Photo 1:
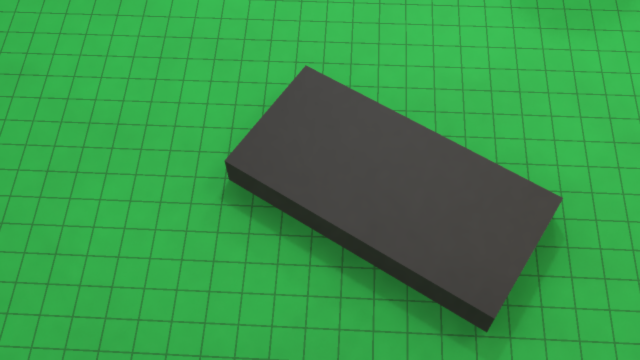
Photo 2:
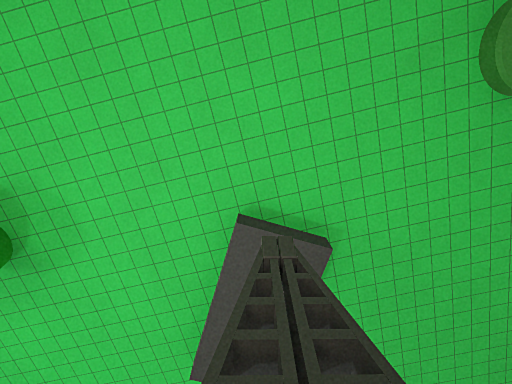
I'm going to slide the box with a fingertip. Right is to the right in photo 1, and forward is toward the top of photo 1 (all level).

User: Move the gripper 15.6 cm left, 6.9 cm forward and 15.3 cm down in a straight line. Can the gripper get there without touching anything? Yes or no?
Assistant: No
